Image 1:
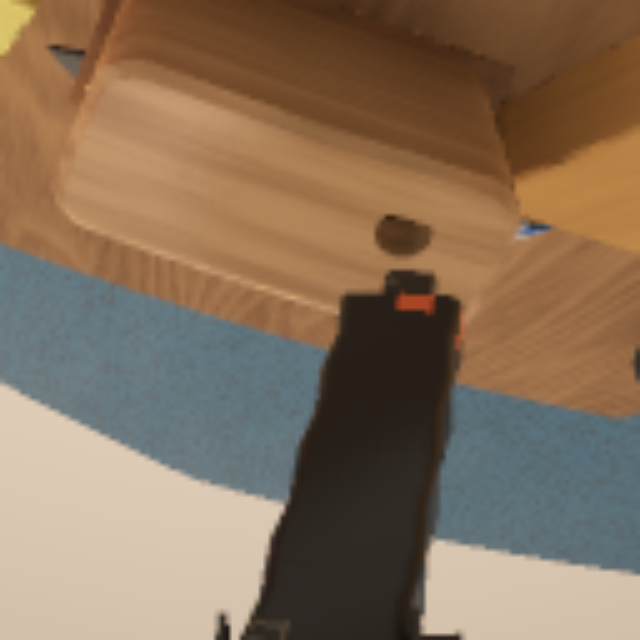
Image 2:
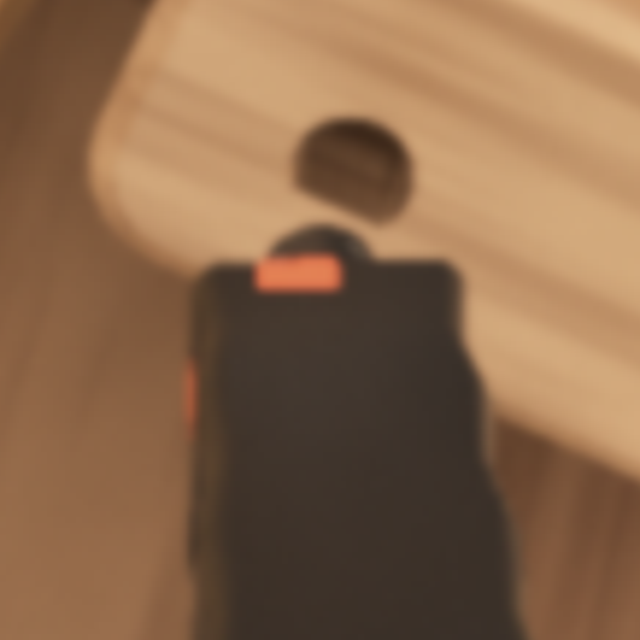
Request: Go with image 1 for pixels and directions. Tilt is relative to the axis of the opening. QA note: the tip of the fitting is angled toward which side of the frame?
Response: Right

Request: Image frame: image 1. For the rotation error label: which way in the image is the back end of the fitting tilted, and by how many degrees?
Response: Left, 10°

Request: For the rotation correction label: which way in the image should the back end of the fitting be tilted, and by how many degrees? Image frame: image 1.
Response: Right, 10°

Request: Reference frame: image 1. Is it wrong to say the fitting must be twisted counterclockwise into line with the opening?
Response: Yes
